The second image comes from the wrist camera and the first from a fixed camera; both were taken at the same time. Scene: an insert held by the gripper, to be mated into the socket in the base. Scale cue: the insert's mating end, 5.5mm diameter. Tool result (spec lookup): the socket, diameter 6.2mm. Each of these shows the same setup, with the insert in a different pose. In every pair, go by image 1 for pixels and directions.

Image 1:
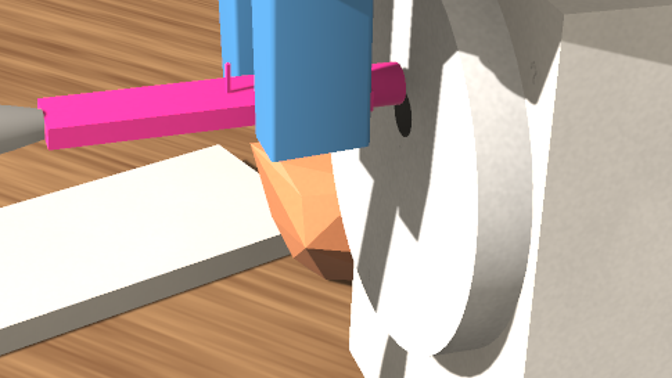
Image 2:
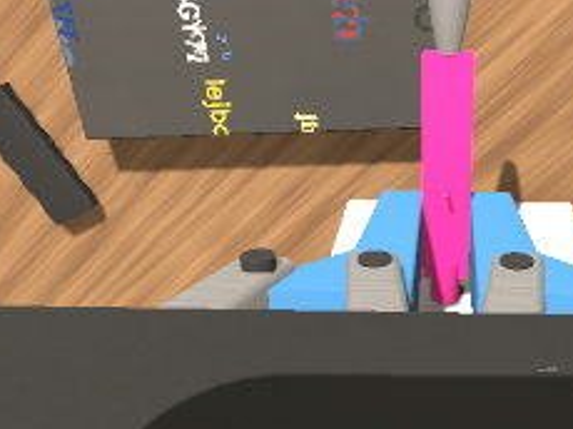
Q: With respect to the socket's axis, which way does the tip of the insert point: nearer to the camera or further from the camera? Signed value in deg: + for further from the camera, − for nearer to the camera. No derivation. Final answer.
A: 0

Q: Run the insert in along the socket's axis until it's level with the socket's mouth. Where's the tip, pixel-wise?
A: (407, 81)

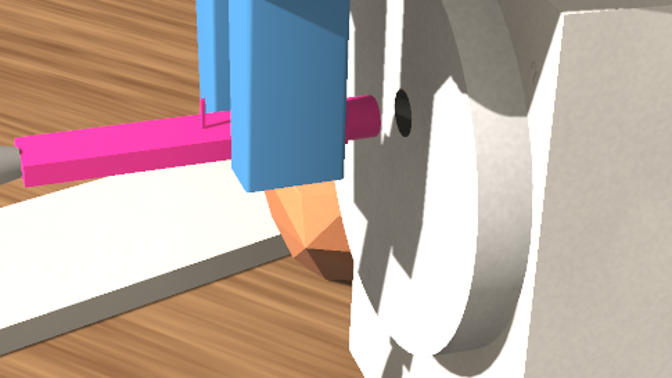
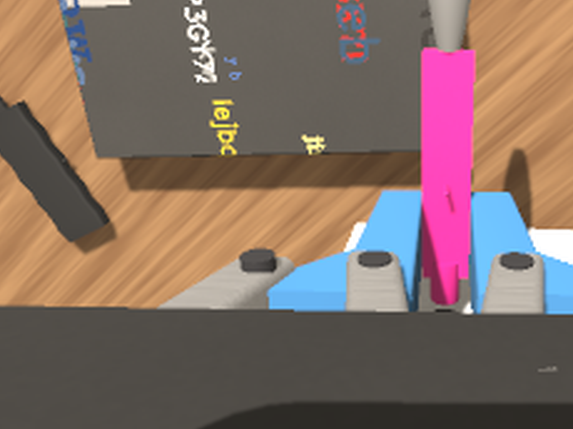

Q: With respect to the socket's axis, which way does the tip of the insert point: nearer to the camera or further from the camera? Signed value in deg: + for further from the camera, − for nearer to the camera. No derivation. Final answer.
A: -1

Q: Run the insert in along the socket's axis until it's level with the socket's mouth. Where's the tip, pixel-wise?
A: (403, 112)

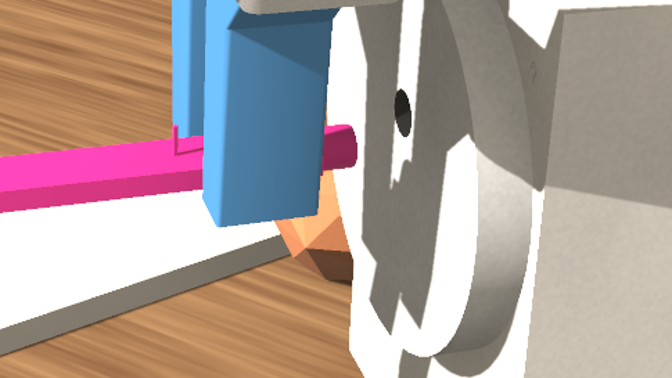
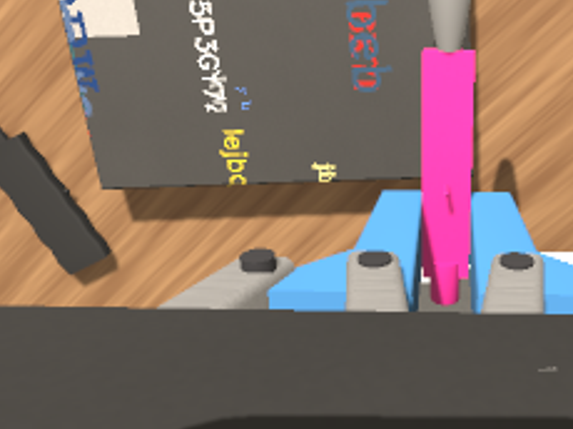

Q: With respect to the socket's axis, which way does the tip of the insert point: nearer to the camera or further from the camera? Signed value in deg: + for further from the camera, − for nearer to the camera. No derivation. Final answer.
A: 0

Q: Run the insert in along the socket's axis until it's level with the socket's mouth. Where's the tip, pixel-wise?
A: (417, 138)

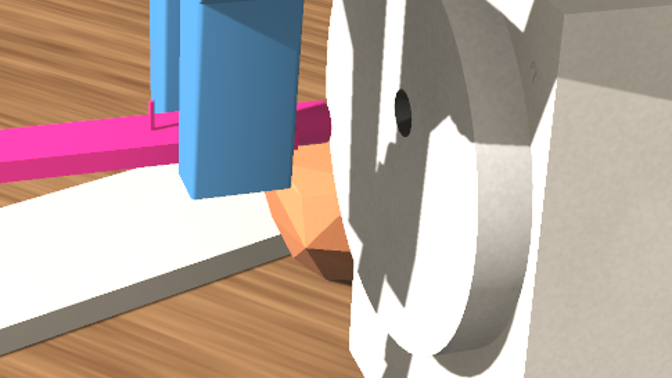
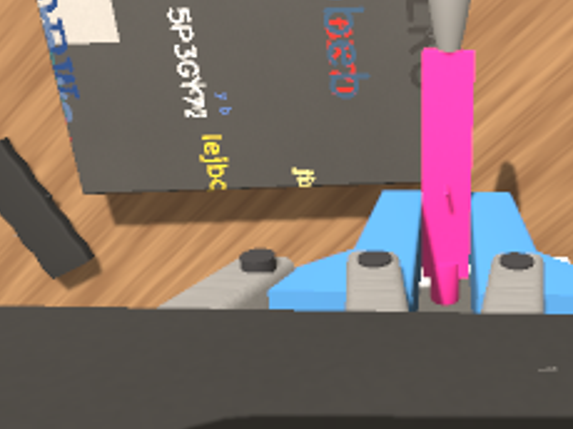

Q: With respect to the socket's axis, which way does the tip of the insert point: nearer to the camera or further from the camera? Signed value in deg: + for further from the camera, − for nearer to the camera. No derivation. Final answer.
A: 0

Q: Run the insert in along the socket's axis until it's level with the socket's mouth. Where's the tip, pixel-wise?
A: (403, 113)
